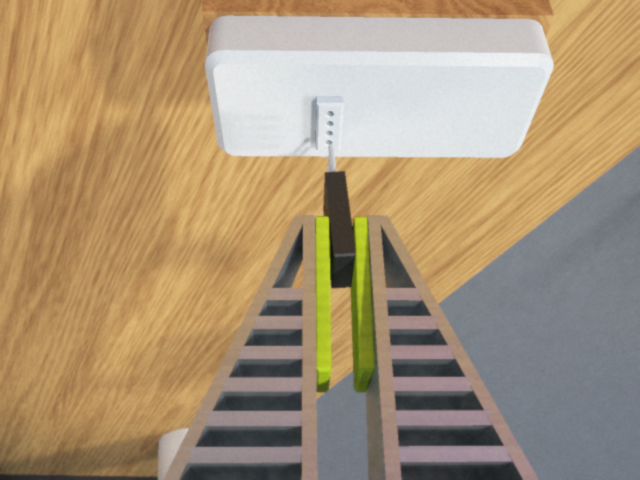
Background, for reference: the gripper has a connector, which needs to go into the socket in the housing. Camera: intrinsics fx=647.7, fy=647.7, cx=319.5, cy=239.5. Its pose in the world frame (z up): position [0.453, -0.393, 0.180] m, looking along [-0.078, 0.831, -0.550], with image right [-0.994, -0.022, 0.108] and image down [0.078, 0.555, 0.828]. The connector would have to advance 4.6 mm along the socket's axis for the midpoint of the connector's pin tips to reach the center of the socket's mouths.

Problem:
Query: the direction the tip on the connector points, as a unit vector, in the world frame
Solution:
[-0.03, -0.02, -1.00]
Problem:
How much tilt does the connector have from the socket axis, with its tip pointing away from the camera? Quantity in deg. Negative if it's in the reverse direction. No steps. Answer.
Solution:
-1
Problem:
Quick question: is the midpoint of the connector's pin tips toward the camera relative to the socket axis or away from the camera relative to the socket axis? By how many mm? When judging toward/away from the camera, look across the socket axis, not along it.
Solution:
away, 3 mm
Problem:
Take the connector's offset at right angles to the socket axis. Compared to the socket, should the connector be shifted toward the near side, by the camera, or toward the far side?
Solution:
Toward the near side, 3 mm.
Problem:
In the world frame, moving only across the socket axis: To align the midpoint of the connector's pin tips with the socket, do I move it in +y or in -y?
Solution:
-y
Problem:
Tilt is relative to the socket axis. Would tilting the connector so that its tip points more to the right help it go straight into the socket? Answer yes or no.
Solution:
yes
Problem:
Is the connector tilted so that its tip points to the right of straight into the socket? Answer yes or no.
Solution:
no
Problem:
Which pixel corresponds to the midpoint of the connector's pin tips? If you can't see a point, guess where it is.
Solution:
(330, 160)
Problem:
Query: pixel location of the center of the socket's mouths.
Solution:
(329, 129)
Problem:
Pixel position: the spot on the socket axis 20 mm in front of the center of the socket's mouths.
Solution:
(331, 216)
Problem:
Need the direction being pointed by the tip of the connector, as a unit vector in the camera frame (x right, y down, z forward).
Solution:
[-0.08, -0.84, 0.54]
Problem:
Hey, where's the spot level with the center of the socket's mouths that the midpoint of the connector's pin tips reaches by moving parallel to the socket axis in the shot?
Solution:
(329, 141)
